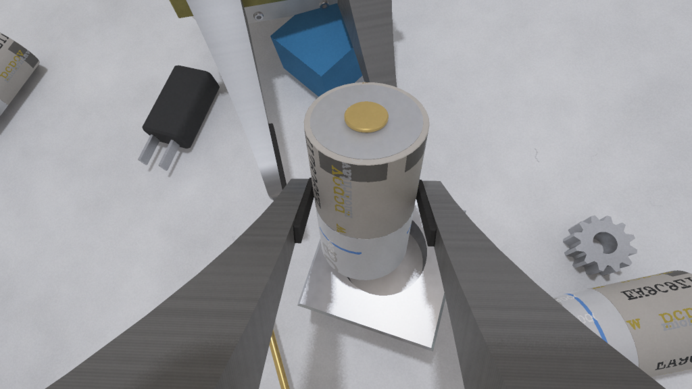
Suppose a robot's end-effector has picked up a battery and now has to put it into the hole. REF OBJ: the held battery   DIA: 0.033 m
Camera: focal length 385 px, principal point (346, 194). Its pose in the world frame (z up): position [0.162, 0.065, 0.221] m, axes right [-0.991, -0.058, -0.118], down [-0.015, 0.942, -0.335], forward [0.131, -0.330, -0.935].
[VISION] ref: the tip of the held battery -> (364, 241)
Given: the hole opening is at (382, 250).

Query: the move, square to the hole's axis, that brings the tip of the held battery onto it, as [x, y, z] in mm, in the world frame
[-6.9, 2.1, 0.0]
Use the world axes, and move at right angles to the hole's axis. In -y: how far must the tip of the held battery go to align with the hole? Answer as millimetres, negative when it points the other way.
-2.1
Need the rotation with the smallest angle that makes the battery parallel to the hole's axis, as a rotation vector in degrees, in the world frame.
[-19, 4, 0]
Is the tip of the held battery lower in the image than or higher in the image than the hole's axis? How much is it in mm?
2.5 mm higher
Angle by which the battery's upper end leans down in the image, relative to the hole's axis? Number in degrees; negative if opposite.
-19.0
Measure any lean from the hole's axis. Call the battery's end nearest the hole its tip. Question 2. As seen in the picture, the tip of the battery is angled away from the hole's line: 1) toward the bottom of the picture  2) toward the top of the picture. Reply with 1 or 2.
1
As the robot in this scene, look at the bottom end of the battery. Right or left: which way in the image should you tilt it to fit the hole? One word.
right
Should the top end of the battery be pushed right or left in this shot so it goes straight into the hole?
Left.
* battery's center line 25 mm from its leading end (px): (364, 201)
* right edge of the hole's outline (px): (426, 249)
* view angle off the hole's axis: 11.5°
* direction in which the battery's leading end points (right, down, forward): [0.03, 0.63, 0.78]
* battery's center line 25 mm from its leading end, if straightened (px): (358, 224)
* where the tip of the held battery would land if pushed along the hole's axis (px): (365, 244)
